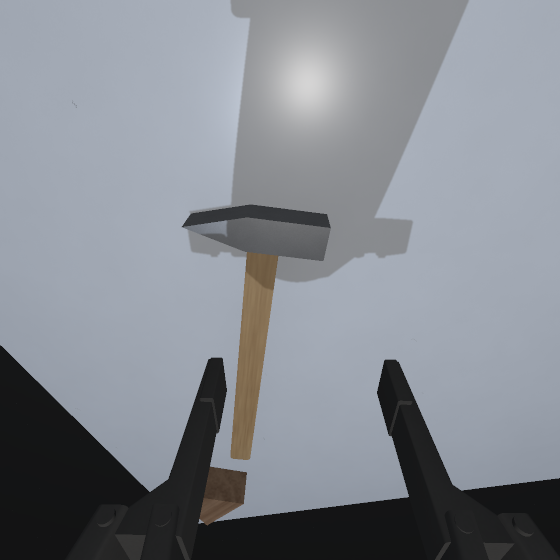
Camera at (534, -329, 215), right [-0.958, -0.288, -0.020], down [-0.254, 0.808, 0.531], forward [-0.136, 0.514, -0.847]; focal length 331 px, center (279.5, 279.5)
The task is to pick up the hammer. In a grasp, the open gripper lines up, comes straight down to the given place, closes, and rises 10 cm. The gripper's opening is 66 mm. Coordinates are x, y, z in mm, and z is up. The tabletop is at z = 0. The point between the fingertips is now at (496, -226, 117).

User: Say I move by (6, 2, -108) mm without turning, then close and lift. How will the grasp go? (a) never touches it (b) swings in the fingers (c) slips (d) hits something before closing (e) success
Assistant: e

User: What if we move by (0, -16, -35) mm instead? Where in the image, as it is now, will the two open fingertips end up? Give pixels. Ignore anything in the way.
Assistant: (243, 298) and (377, 299)

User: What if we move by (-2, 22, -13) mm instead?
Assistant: (224, 385) and (357, 387)

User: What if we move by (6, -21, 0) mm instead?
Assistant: (220, 335) and (388, 337)

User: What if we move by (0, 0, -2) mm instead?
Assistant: (226, 370) and (378, 372)
